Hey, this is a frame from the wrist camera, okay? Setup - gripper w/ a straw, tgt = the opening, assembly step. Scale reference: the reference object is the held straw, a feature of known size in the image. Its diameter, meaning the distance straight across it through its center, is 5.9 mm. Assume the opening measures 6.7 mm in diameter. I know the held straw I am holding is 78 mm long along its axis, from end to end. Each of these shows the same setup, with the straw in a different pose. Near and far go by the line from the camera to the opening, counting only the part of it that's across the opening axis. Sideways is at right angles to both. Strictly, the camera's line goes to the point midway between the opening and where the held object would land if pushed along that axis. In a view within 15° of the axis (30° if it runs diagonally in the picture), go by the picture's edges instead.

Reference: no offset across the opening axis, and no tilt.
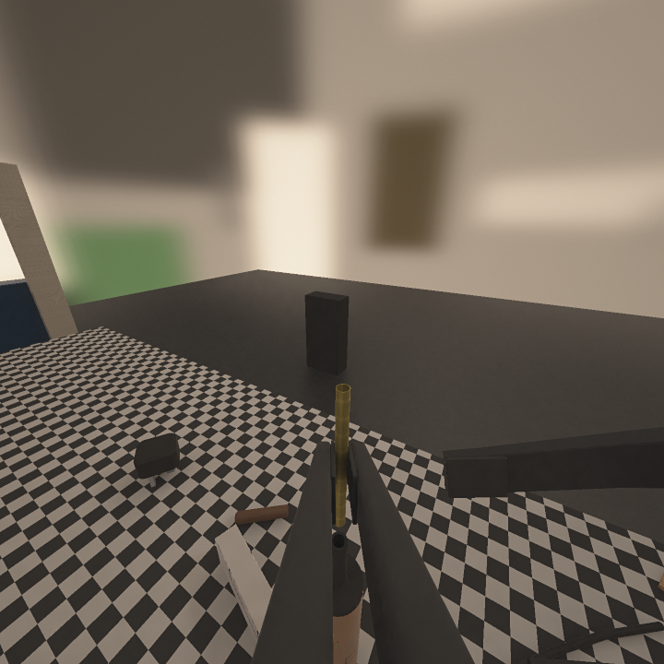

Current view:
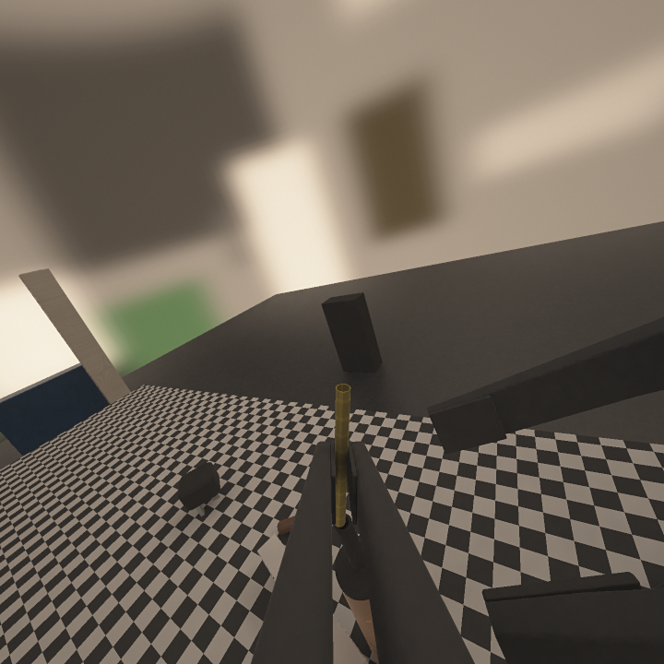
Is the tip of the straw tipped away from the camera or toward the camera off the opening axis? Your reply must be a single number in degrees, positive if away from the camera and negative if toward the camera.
8
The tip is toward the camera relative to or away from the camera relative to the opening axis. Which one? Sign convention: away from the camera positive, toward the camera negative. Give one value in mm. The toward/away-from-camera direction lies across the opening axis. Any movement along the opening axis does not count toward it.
-1
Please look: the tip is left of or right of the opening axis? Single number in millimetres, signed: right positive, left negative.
-1
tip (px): (339, 521)
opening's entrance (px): (342, 522)

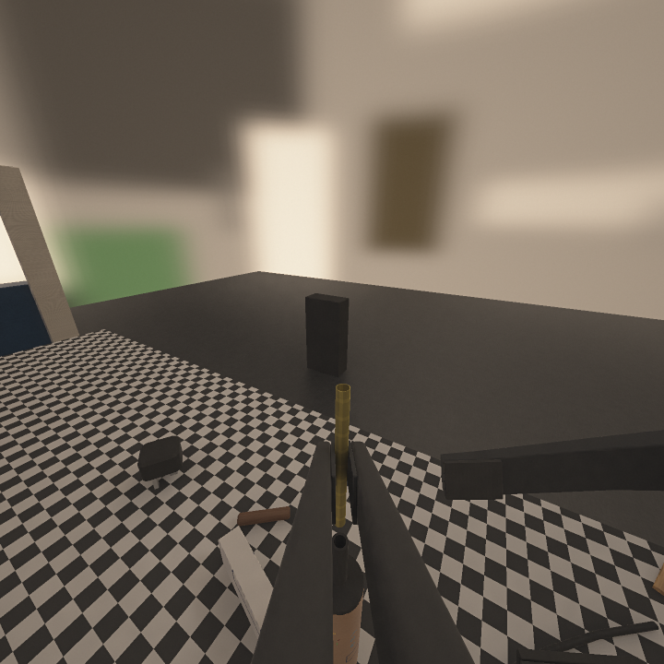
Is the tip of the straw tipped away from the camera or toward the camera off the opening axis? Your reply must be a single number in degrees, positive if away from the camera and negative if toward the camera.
0
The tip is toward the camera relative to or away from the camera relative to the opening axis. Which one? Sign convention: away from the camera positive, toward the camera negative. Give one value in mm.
-3
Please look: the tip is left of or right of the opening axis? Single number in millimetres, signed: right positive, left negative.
-1
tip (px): (339, 521)
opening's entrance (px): (340, 541)

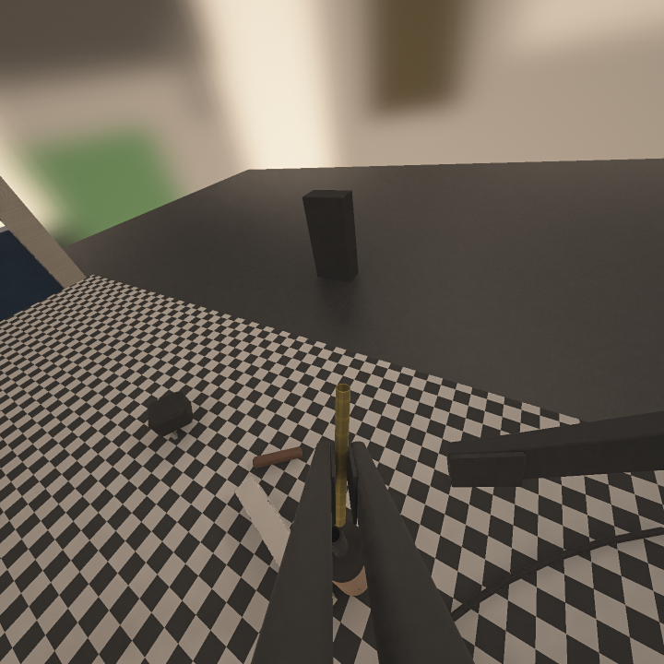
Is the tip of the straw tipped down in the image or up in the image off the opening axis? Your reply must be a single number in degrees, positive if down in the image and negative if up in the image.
20
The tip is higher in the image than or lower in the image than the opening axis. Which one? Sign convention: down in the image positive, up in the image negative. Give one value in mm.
-4
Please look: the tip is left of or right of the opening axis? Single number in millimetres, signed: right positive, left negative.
4
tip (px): (339, 521)
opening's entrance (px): (333, 534)

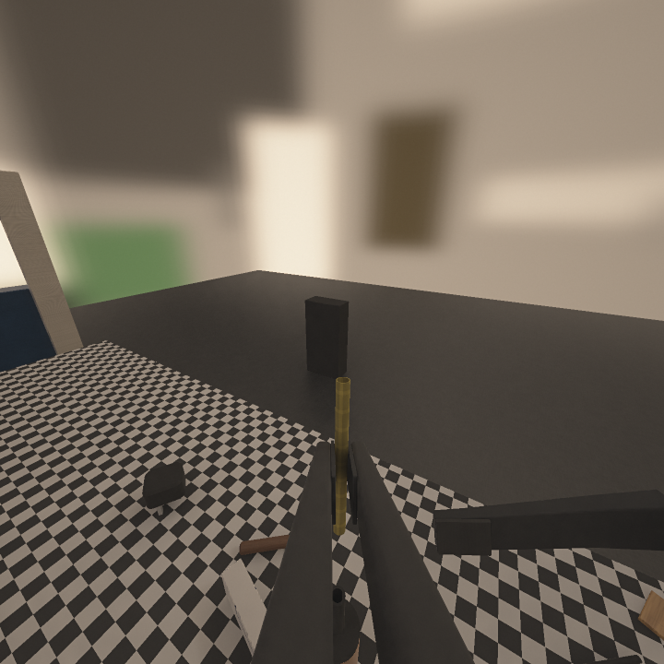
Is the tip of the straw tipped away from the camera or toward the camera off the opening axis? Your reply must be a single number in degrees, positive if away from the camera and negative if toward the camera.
-8
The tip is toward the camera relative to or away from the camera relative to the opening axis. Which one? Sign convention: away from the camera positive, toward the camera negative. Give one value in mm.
-1
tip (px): (339, 529)
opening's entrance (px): (337, 595)

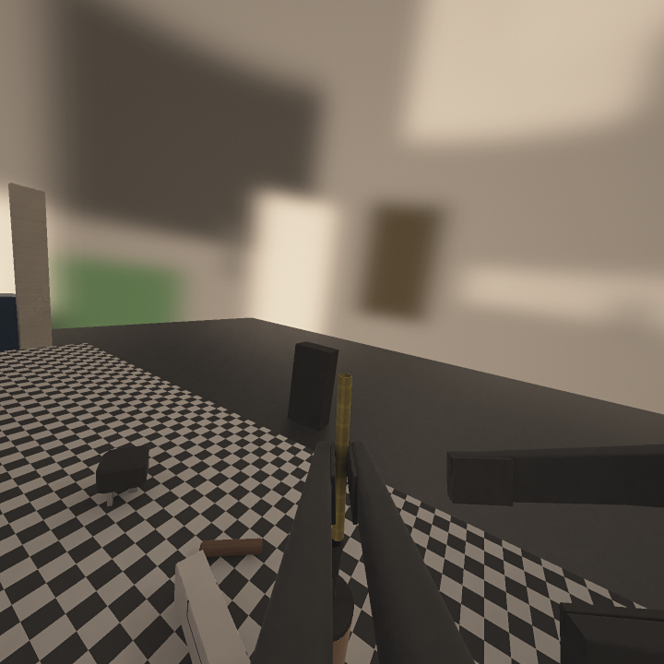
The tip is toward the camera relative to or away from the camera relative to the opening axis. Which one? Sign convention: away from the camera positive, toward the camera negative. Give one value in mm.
1
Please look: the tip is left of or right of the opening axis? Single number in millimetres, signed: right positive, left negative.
1
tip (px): (337, 535)
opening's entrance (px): (333, 540)

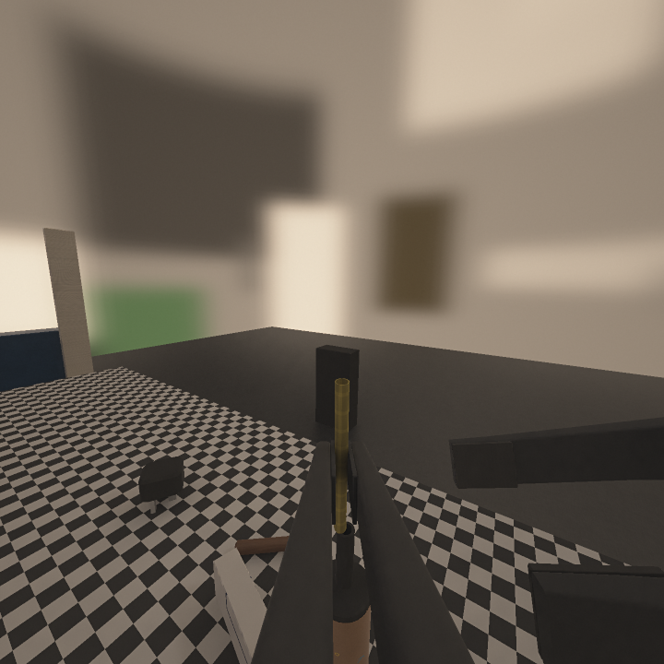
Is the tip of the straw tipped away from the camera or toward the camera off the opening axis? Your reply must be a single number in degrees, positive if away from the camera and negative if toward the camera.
7
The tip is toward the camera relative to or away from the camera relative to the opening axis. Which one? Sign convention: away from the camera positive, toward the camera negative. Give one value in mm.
-5
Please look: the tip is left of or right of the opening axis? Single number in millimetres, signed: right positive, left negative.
-3
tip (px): (340, 527)
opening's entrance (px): (345, 529)

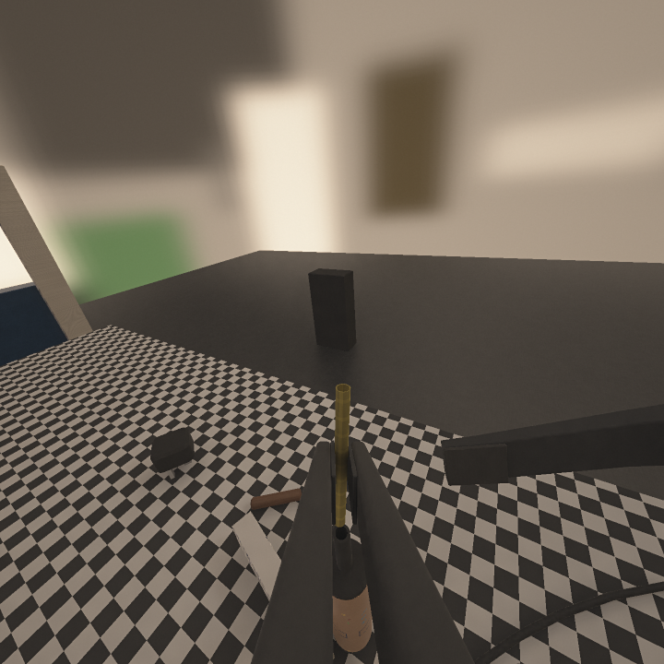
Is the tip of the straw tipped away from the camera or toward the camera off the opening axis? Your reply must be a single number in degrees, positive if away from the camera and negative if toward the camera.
-5
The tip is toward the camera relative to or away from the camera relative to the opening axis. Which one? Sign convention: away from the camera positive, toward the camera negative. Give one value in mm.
-2
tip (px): (339, 521)
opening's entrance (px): (341, 532)
